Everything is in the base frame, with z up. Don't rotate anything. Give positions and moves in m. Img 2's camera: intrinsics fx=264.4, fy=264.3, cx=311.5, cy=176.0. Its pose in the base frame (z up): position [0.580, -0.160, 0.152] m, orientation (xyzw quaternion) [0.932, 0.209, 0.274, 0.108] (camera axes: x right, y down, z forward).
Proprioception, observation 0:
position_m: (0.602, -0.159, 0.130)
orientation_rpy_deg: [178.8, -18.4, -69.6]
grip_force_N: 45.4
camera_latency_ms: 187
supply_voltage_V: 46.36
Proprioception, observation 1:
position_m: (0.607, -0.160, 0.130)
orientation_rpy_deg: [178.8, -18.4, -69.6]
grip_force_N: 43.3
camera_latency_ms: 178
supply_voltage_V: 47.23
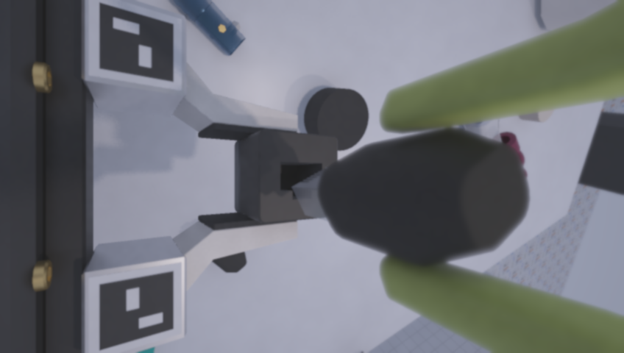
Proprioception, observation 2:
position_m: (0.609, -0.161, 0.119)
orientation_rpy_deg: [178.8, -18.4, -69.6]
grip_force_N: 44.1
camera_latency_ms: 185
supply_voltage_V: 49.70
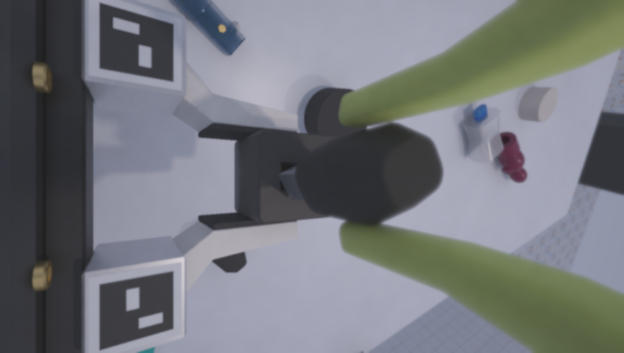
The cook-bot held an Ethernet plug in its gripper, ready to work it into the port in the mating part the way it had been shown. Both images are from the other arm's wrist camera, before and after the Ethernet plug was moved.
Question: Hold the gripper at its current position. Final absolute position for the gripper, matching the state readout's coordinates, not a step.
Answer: (0.609, -0.161, 0.119)
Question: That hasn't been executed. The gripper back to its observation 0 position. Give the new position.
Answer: (0.602, -0.159, 0.130)
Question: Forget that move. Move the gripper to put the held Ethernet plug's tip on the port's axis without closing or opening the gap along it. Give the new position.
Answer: (0.609, -0.161, 0.119)
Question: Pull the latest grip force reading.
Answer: 44.1 N
